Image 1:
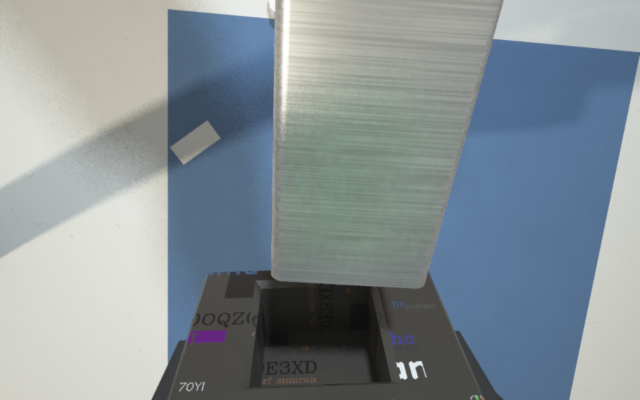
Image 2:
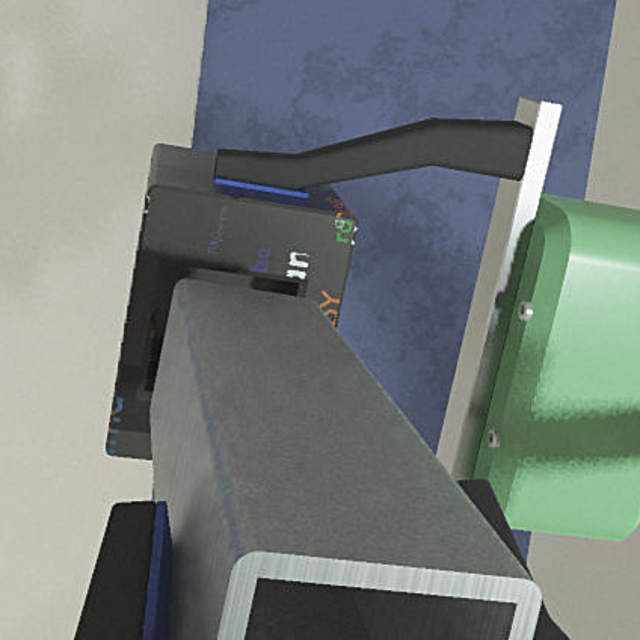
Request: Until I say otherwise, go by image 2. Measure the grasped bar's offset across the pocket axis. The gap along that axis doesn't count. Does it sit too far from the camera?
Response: No.
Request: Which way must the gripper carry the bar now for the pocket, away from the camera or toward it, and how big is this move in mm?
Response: Away from the camera, 6.0 mm.
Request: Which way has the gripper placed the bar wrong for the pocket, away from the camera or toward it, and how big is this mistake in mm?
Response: Toward the camera, 6.0 mm.
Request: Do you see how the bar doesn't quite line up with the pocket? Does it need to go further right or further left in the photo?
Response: It needs to go further left.
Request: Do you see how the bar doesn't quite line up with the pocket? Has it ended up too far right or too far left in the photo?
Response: It's ended up too far right.
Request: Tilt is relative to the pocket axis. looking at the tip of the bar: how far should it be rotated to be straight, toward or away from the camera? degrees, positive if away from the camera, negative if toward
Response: -4°
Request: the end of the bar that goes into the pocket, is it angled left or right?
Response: left
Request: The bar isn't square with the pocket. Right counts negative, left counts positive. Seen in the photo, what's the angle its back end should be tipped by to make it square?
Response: 3°
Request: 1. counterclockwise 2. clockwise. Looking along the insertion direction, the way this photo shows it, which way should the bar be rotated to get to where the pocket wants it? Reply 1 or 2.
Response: 1
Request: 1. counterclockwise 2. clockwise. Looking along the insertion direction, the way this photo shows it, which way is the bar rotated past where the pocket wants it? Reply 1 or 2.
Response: 2
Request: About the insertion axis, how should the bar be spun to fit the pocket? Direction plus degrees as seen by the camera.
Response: CCW 2°
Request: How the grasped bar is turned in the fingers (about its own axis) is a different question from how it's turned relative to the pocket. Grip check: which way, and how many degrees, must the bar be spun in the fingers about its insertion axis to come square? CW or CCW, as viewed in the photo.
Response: CCW 15°
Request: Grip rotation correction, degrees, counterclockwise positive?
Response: +15°
